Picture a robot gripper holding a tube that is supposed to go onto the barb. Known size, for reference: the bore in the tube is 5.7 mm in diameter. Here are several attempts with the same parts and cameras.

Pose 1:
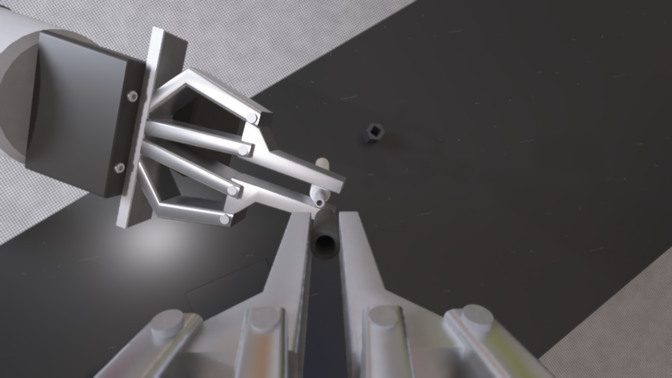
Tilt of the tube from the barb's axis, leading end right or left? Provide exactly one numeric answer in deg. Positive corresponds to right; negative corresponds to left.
0.4

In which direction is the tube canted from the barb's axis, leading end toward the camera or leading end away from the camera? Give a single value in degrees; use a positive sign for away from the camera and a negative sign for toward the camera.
7.5

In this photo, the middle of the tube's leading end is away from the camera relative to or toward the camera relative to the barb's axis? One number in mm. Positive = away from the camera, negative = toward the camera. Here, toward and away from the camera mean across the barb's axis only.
1.6
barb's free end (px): x=319, y=203

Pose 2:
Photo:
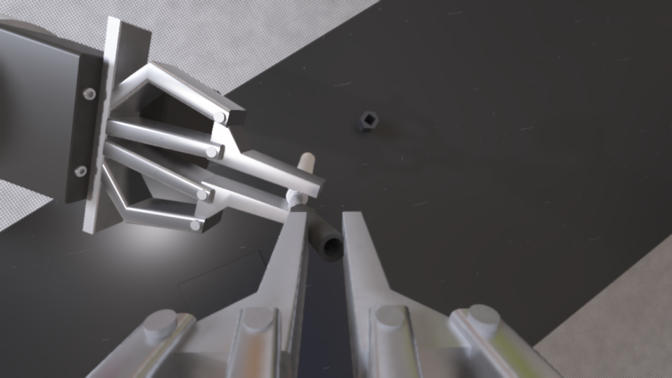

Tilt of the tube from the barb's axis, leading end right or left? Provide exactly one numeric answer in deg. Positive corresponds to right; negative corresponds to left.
-16.9

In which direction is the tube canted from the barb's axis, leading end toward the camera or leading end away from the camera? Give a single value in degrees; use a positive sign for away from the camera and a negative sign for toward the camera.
9.8

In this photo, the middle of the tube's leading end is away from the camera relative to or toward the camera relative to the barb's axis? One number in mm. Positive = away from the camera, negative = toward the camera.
-1.7
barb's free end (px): x=293, y=209

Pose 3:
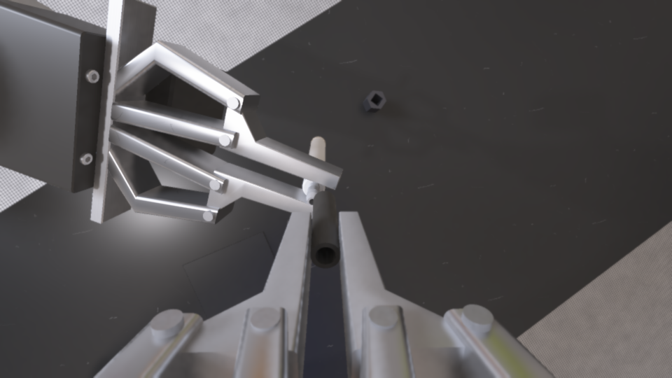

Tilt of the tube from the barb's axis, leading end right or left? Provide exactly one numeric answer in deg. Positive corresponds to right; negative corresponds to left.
-0.9

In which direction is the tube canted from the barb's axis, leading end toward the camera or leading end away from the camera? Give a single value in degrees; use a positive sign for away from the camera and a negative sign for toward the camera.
-2.2

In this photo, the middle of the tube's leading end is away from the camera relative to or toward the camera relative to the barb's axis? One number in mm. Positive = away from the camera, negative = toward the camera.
-1.5
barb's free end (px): x=312, y=202

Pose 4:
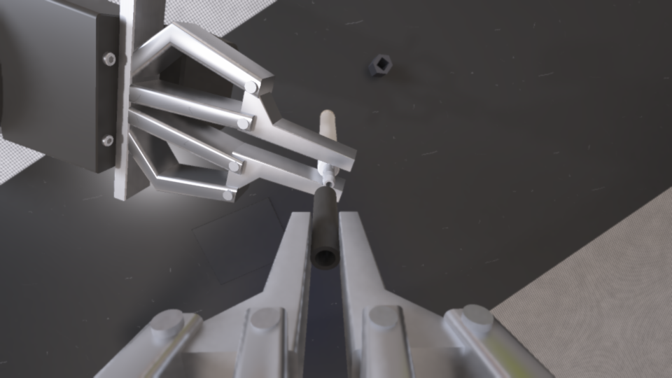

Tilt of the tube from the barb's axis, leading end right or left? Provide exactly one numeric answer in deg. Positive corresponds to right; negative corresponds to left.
0.0

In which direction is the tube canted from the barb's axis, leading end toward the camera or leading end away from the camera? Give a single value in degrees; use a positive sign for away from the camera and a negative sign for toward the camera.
0.0

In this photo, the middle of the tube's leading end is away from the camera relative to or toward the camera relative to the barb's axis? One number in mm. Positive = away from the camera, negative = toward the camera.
0.0
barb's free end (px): x=329, y=184

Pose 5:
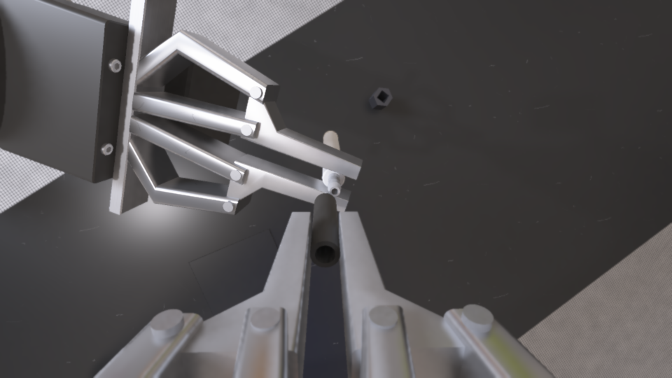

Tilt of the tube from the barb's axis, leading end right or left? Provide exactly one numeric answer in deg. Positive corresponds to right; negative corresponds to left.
0.0

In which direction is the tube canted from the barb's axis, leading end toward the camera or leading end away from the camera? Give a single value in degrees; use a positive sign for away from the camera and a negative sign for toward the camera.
0.0

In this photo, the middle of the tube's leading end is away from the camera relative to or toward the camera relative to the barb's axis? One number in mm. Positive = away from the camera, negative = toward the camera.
3.5
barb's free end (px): x=334, y=191

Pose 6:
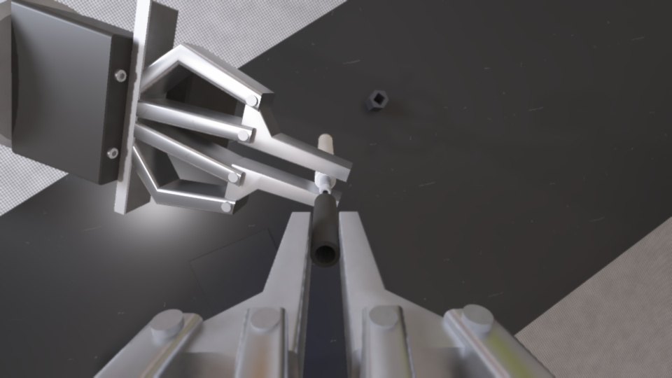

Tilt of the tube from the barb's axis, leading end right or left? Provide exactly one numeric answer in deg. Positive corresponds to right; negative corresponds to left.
0.0

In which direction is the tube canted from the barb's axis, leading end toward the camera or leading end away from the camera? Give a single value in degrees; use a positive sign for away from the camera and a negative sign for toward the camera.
0.0

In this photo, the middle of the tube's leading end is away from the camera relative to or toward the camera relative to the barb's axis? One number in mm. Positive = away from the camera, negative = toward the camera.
0.0
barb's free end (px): x=325, y=192

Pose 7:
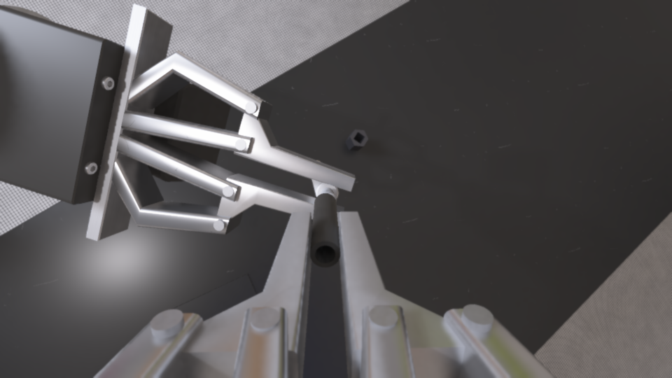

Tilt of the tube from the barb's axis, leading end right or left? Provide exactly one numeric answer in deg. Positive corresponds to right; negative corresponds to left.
4.8

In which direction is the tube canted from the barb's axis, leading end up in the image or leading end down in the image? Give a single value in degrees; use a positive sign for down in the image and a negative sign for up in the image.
-9.0

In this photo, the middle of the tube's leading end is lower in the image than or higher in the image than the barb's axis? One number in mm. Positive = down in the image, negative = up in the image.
0.1
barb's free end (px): x=331, y=201

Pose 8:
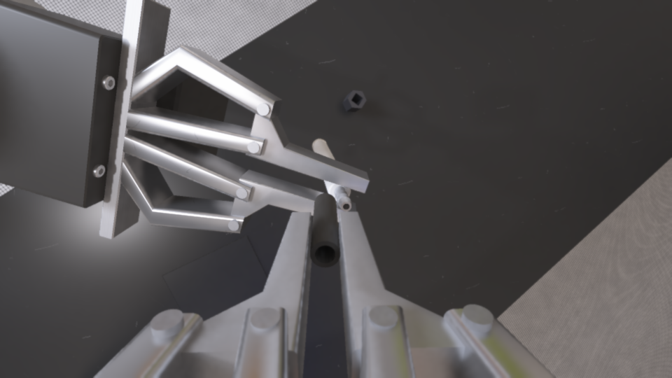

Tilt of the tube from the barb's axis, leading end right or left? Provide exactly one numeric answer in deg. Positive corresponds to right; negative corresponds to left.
6.1

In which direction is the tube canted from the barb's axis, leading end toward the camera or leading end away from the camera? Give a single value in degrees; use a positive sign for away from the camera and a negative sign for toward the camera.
2.5

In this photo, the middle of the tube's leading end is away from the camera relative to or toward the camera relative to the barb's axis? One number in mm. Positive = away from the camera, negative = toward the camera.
-4.8
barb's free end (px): x=346, y=206
